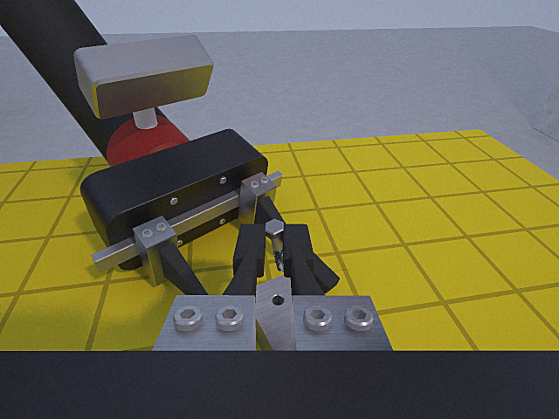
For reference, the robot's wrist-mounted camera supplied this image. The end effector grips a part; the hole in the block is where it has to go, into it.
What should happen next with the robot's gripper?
Tilt the part's top 7° right and 8° farther from the camera, pivoting on its tip. Move the part 0.16 cm left and 0.17 cm closer to the camera. Then guide it straight in.
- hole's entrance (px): (277,299)
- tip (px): (281,267)
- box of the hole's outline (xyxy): [272, 294, 283, 304]
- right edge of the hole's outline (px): (283,299)
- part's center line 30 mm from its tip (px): (274,226)
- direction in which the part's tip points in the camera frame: [0.11, 0.69, 0.71]
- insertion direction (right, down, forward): [-0.01, 0.79, 0.62]
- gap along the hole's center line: 2.27 cm
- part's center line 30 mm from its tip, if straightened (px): (283,219)
